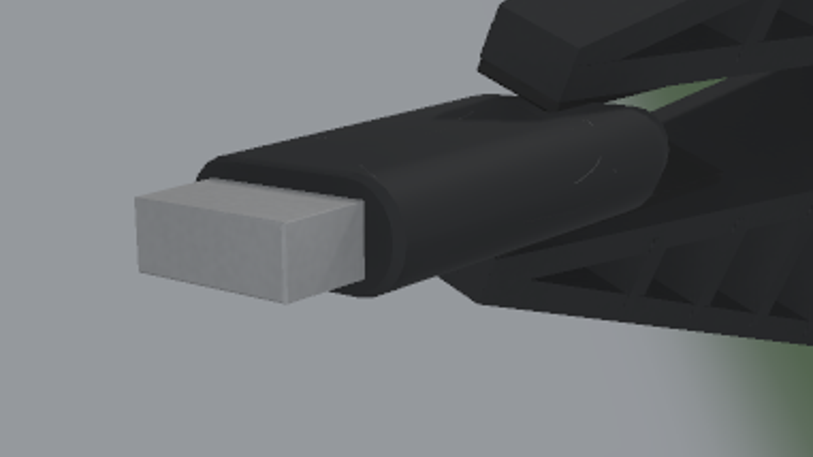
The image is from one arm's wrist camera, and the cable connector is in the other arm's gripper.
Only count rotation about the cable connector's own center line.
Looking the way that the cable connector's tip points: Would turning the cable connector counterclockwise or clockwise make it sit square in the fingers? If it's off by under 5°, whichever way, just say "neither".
Counterclockwise
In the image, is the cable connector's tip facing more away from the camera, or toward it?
Toward
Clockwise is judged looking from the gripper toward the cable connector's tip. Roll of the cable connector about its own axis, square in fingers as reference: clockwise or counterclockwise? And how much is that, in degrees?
Clockwise, 23°
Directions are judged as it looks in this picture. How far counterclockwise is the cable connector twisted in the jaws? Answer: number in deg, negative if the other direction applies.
23
